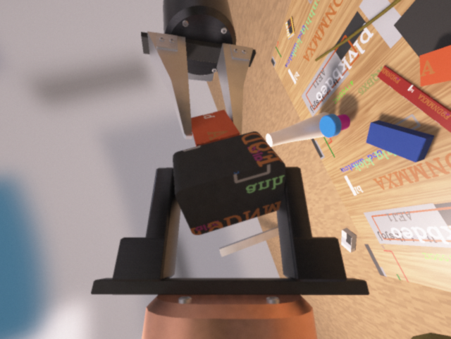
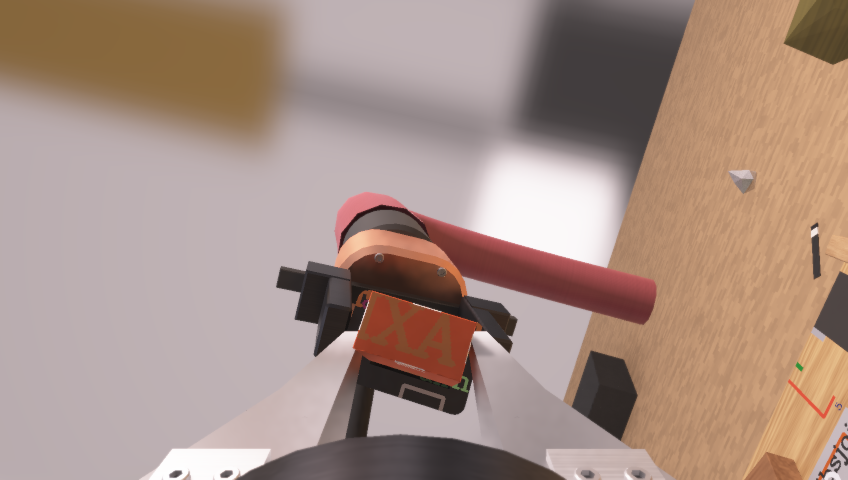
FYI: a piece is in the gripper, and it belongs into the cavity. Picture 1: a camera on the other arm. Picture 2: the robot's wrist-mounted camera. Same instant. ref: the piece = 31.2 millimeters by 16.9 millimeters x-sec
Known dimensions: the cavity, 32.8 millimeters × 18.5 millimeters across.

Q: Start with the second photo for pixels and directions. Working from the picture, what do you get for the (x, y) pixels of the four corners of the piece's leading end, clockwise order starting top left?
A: (383, 315), (464, 340), (451, 386), (368, 360)

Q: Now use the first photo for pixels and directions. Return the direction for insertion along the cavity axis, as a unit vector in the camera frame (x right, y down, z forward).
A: [0.25, 0.60, -0.76]

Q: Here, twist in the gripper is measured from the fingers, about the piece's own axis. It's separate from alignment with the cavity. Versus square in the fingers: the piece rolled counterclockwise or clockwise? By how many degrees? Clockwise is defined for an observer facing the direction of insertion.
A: clockwise, 17°

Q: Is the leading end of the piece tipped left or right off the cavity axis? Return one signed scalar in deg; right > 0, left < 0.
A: 0

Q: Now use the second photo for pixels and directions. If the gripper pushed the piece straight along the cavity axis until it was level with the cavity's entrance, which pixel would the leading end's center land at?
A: (417, 354)

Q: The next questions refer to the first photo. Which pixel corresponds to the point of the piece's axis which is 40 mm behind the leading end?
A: (209, 125)

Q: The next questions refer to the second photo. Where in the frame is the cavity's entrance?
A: (416, 353)

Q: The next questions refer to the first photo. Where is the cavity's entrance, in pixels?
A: (225, 164)

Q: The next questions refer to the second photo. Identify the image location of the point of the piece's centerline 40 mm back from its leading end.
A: (415, 336)

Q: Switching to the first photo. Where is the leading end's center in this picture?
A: (220, 149)

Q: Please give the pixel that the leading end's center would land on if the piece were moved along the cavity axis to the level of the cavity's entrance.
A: (226, 163)

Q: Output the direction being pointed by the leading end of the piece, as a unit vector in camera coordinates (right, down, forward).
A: [0.25, 0.60, -0.76]

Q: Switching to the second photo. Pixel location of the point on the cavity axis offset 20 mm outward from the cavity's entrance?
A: (415, 348)

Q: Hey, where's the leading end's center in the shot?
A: (417, 350)

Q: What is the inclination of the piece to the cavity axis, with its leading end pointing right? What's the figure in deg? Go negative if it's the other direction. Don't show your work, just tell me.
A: 0

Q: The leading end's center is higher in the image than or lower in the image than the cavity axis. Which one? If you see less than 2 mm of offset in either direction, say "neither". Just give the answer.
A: neither
